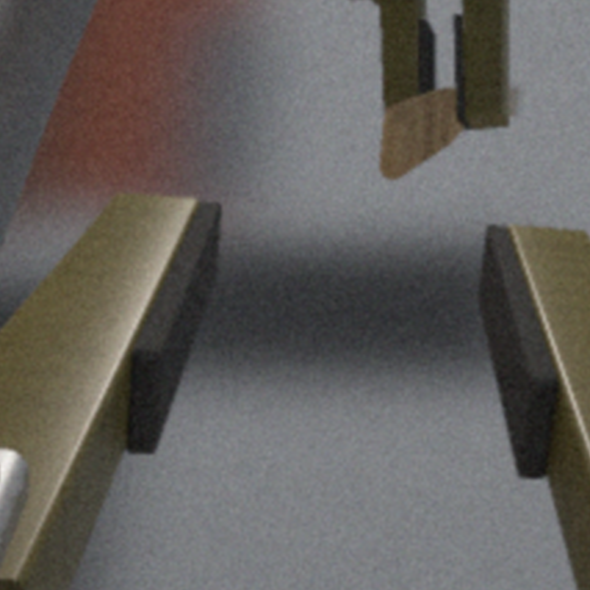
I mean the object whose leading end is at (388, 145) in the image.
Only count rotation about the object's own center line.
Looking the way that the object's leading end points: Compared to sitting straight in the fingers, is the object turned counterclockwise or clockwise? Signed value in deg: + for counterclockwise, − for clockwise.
13
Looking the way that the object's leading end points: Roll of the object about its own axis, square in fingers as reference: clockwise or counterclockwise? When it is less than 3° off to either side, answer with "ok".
counterclockwise
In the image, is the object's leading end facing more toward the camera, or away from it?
toward
